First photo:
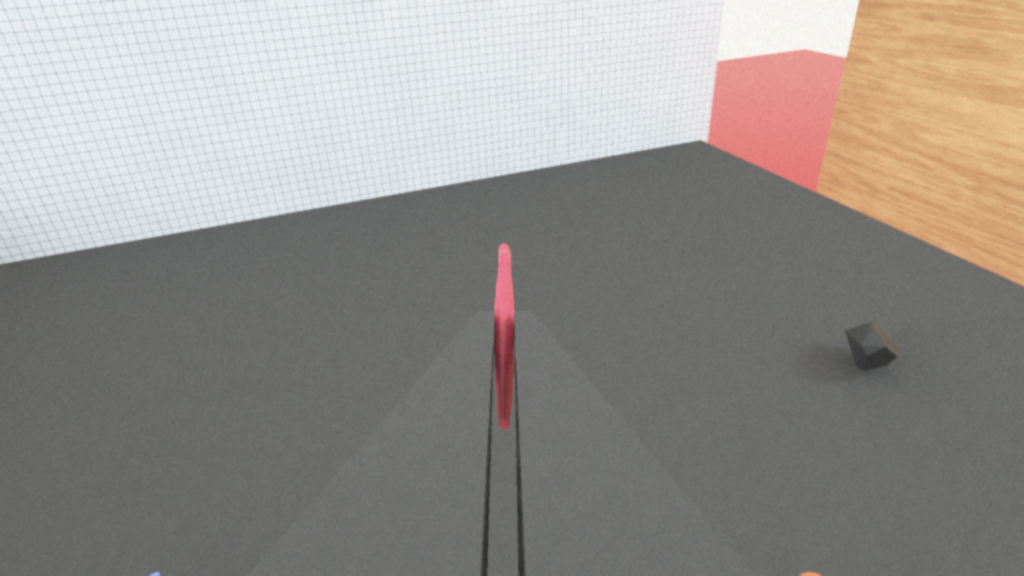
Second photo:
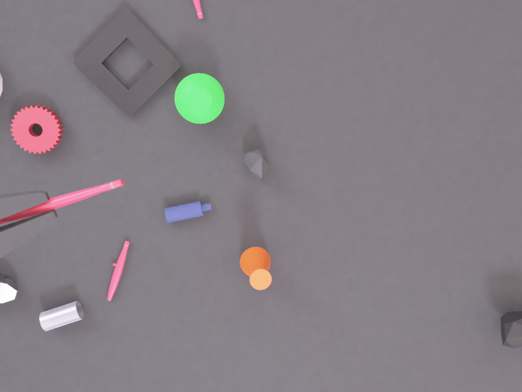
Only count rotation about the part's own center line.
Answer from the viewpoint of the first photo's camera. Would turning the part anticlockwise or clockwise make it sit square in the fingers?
Clockwise
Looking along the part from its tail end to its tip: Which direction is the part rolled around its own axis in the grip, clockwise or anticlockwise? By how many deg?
Anticlockwise, 17°
